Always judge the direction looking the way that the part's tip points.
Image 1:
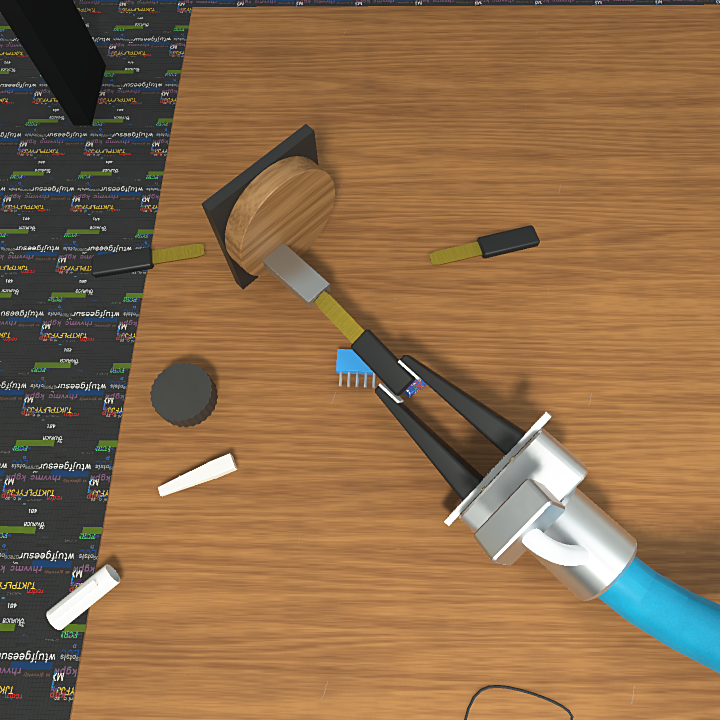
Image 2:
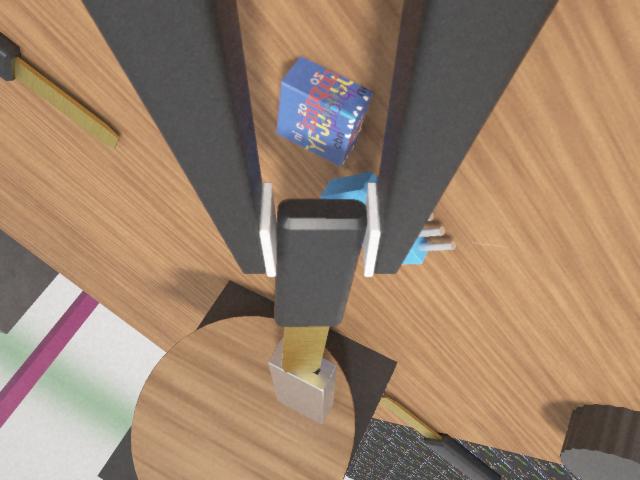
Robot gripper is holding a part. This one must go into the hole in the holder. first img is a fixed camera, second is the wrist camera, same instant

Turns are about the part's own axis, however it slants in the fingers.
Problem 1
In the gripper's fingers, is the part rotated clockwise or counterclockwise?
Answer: Counterclockwise

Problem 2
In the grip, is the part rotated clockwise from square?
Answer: No
